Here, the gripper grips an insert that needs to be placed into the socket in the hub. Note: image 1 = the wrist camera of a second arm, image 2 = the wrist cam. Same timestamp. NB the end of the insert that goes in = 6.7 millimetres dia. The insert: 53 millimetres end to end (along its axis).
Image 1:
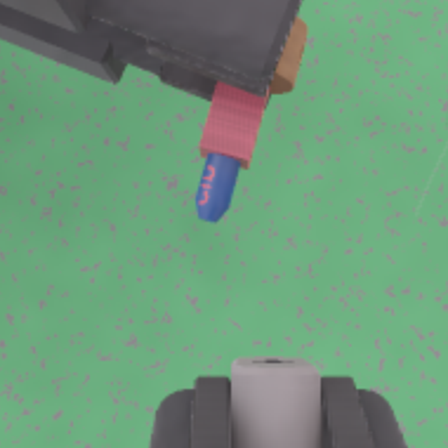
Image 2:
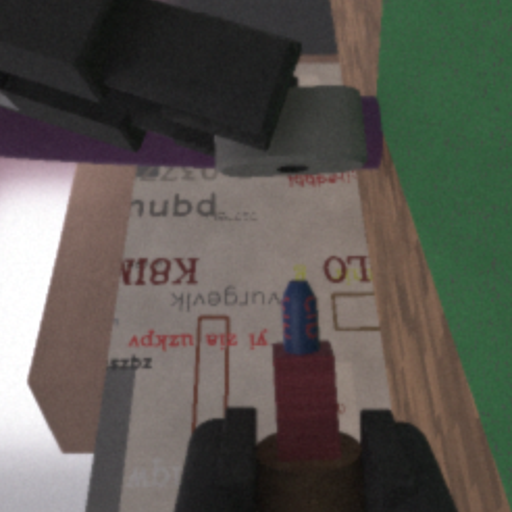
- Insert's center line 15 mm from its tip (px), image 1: [228, 143]
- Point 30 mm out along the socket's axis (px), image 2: [302, 319]
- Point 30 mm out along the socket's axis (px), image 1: [269, 187]
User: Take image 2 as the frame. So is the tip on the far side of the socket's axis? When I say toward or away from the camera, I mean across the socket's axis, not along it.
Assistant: No
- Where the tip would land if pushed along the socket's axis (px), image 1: [205, 361]
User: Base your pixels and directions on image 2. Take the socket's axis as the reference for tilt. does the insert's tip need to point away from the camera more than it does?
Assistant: yes
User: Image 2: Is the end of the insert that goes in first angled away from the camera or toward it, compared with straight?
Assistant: toward
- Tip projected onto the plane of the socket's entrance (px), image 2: [289, 155]
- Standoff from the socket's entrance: 23.9 mm
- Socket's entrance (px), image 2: [292, 168]
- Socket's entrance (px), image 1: [272, 361]
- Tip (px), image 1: [207, 220]
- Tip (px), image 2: [298, 281]
